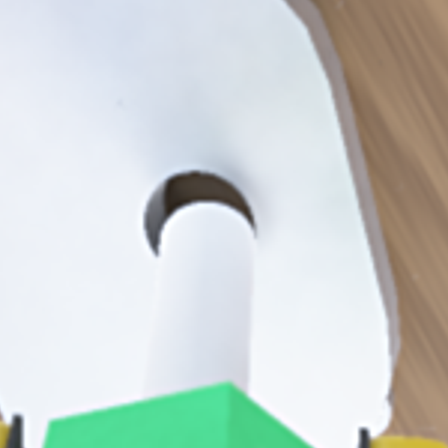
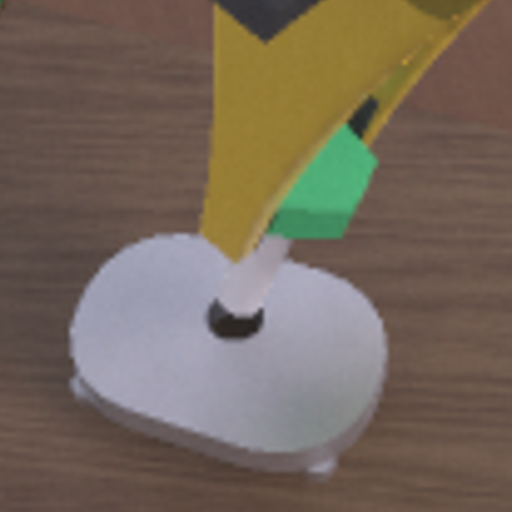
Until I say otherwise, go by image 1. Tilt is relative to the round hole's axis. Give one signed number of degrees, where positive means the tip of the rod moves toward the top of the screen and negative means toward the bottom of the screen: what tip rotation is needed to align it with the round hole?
-14
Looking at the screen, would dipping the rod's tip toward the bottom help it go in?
Yes
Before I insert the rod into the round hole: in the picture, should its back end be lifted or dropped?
Lifted
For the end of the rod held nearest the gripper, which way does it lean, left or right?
right
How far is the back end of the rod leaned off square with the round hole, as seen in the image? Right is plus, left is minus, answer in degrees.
11°
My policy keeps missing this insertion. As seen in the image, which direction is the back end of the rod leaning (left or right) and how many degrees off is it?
Right, 11 degrees
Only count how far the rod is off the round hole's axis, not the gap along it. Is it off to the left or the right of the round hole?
right
